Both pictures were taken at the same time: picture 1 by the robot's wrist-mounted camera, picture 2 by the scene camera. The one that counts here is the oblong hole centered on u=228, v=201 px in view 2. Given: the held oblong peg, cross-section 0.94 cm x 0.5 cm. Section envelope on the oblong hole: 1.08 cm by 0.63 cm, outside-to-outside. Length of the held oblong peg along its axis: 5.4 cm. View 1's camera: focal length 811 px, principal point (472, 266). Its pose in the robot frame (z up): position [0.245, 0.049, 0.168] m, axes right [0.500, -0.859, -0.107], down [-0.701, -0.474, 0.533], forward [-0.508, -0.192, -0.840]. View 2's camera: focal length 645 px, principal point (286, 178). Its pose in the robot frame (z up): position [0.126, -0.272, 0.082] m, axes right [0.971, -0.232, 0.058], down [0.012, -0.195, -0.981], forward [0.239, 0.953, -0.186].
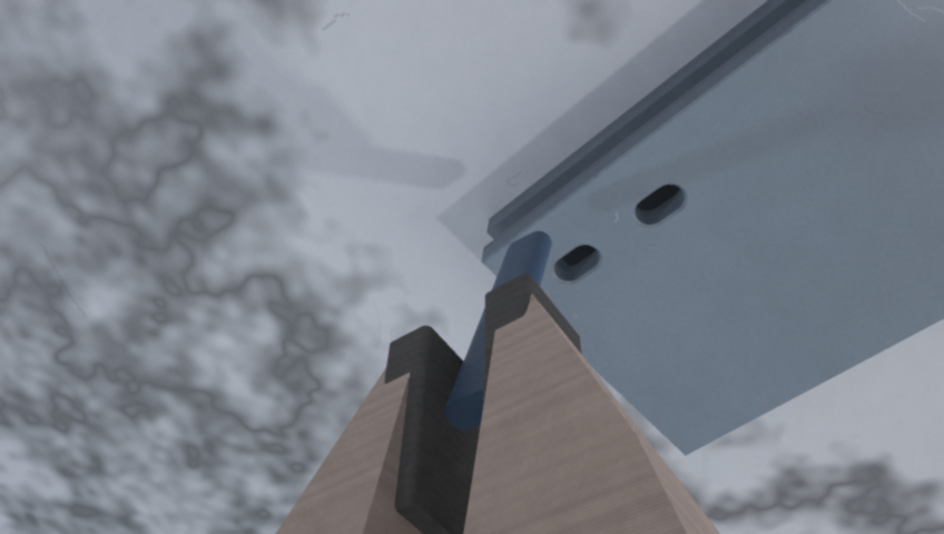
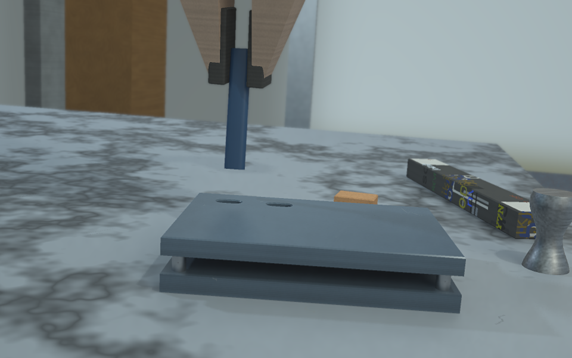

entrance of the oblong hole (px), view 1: (576, 264)
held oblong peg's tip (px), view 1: (529, 247)
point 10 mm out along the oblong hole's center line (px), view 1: (576, 290)
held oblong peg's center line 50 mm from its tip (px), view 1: (479, 395)
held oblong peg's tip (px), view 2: (234, 169)
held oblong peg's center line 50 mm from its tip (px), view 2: (240, 57)
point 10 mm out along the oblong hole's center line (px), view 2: (229, 178)
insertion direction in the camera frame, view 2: [-0.06, 0.98, 0.19]
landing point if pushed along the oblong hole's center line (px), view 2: (233, 194)
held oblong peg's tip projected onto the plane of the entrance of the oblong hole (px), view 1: (532, 218)

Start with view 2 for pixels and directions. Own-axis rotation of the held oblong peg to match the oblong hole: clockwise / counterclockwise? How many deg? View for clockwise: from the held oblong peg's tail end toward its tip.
counterclockwise, 10°

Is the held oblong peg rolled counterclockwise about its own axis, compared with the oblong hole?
no

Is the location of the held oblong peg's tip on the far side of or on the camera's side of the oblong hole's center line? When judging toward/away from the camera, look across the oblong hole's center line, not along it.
far side

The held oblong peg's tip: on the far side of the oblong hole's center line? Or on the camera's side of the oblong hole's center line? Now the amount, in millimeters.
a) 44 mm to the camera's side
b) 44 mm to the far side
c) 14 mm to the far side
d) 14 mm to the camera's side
c

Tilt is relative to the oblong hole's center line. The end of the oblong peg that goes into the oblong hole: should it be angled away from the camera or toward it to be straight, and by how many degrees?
Away from the camera, 8°

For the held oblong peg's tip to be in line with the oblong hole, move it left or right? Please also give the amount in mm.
left, 2 mm

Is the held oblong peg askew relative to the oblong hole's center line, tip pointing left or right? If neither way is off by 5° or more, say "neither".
neither

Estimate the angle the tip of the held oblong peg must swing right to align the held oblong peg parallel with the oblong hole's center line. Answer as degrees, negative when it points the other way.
1

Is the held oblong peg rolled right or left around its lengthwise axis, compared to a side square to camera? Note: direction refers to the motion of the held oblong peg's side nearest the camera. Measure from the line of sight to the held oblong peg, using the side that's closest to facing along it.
left
